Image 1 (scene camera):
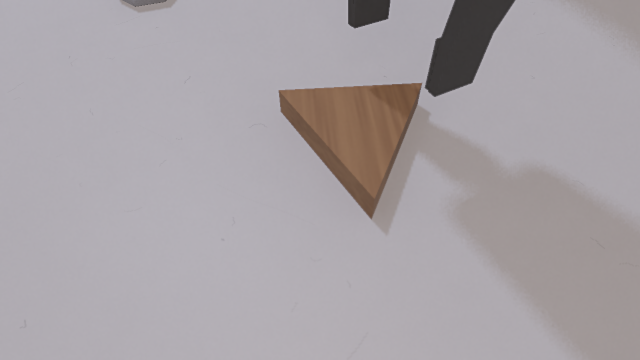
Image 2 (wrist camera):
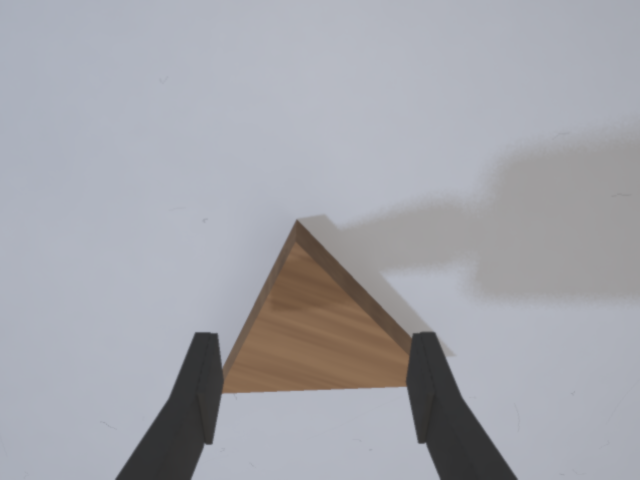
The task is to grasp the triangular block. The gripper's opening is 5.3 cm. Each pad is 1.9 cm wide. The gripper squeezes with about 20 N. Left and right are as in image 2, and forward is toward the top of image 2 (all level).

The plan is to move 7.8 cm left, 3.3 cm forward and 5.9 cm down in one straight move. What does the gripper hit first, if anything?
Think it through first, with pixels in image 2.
Path of the gripper's tip: (315, 357) to (85, 164)
Height above the table: 4.2 cm to -1.7 cm
After 4.9 cm, a finger hits the triangular block at (282, 267).
Answer: The triangular block

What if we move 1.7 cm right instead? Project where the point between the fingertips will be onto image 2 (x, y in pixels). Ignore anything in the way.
(374, 356)

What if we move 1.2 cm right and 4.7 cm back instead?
(352, 459)

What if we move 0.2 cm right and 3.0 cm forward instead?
(323, 270)

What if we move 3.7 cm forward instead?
(314, 248)

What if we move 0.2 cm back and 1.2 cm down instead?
(315, 332)

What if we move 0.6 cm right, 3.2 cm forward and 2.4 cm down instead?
(334, 217)

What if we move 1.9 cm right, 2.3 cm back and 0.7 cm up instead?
(379, 430)

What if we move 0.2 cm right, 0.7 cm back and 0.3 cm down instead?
(322, 366)
